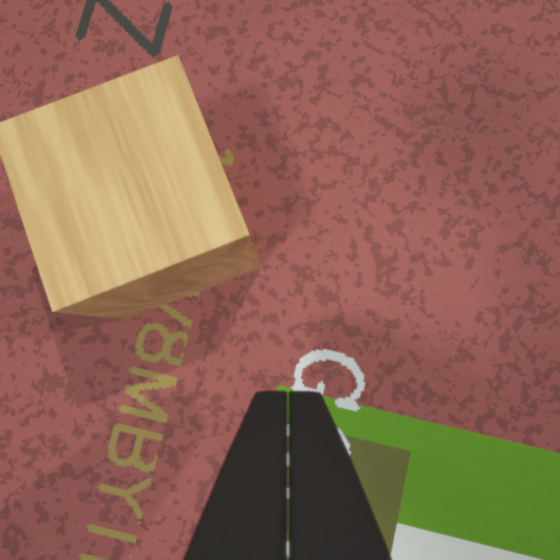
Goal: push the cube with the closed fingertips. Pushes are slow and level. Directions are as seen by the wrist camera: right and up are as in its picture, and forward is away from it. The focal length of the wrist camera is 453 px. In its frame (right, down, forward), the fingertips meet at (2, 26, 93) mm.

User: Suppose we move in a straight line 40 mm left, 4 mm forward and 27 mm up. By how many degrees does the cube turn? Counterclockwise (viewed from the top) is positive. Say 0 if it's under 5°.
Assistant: -19

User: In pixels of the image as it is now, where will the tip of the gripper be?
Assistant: (98, 276)

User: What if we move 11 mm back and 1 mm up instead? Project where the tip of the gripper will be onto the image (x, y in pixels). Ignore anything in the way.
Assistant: (289, 417)

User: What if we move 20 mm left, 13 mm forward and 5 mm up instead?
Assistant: (202, 371)

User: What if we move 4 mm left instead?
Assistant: (268, 407)

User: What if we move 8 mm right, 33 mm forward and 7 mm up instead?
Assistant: (313, 347)
